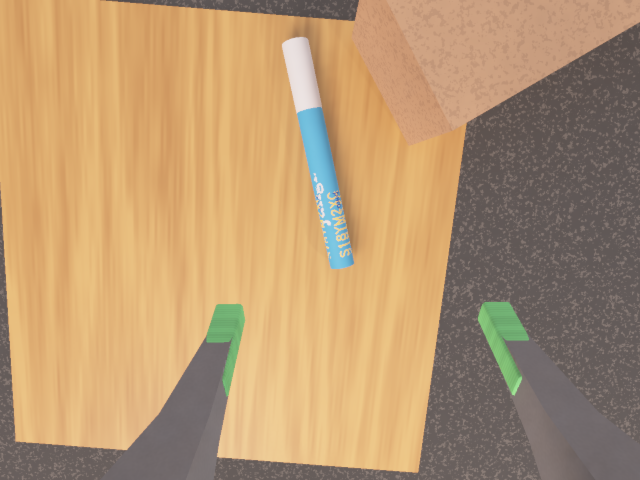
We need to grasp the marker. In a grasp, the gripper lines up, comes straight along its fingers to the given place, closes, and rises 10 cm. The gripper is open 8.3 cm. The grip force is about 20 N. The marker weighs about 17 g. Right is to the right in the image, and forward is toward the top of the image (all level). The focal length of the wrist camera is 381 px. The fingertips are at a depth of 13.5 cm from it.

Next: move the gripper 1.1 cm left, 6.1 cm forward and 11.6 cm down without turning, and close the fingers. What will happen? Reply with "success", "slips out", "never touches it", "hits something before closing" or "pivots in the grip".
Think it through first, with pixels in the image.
Open fingertips: (261, 153) and (393, 152)
Their height above the table: 0.9 cm
Way in: clear.
The fingers overlap it by 1.0 cm from their tips.
Width at the pads: 1.6 cm
Once gripped, the pads press on it about 15° from head-on.
Weight: about 17 g
Center of mass: (319, 158)
The pads can hold that.
Answer: success

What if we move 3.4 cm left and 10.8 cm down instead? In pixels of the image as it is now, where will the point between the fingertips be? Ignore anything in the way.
(290, 251)

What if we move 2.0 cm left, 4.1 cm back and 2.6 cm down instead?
(308, 378)
